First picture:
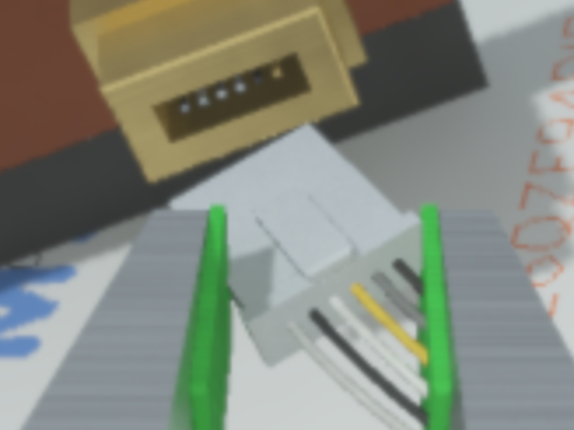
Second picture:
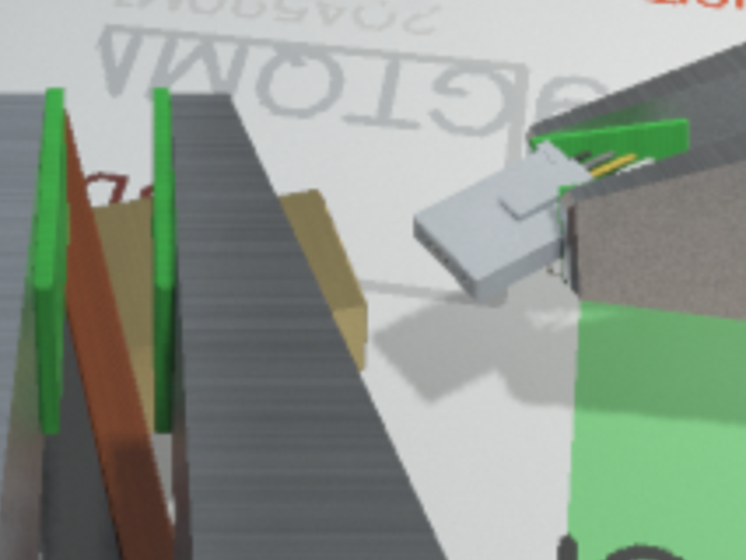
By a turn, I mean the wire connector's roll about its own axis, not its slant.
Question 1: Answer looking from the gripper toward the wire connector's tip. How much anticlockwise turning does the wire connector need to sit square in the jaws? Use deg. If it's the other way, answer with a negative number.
-22
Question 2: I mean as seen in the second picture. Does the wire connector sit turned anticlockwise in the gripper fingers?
no
